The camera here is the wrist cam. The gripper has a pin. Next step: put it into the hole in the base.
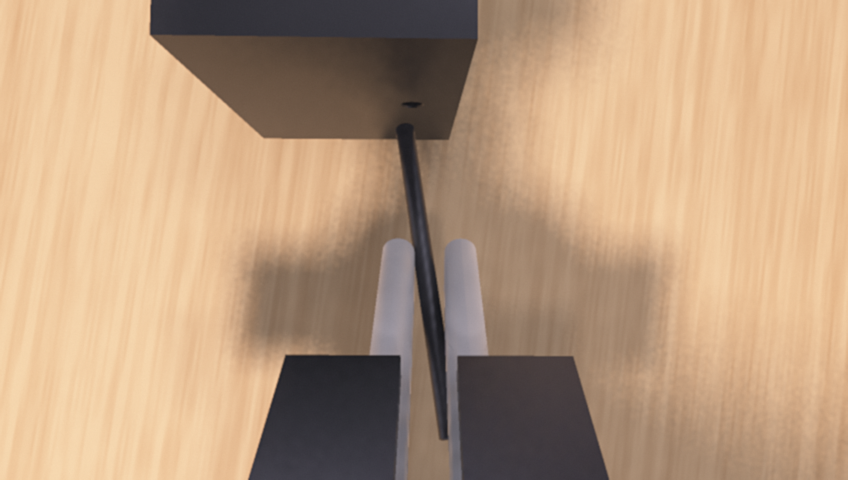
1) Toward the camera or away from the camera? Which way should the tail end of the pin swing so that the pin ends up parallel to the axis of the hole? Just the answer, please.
Away
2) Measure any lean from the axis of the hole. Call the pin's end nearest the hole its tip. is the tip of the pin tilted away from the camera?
yes
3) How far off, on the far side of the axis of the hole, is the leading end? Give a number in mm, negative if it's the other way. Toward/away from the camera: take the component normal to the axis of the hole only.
+2.0
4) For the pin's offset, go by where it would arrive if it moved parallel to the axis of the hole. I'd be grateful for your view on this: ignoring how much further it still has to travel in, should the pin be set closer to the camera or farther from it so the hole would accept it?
closer
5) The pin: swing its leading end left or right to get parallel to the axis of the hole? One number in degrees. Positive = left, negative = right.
-8
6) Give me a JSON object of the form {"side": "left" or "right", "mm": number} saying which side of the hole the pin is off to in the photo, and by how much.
{"side": "left", "mm": 1.6}
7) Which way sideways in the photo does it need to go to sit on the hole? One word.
right
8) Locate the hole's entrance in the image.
(412, 104)
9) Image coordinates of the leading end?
(404, 127)
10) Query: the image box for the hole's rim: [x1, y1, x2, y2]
[402, 102, 422, 107]
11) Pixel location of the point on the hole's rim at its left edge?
(402, 104)
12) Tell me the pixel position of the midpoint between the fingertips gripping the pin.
(429, 267)
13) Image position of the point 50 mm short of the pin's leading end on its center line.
(437, 355)
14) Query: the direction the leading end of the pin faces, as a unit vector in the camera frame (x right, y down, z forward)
[-0.14, -0.93, 0.35]
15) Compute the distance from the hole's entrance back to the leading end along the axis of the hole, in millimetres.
4.4 mm
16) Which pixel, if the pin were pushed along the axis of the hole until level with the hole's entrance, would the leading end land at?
(404, 107)
